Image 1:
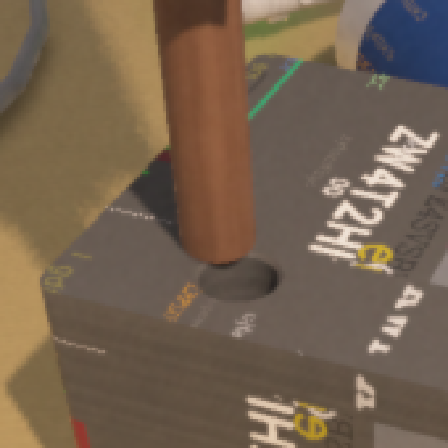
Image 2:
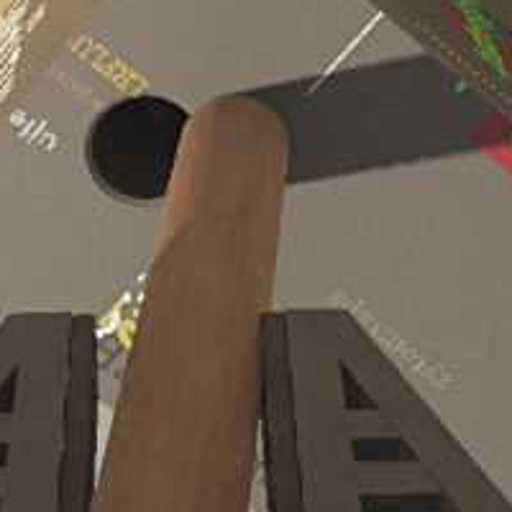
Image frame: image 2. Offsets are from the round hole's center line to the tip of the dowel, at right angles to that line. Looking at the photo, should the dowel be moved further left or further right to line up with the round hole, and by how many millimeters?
Further left, 7.2 mm

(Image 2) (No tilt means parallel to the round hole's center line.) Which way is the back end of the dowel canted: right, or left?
It's canted left.

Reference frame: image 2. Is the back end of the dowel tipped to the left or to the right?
left
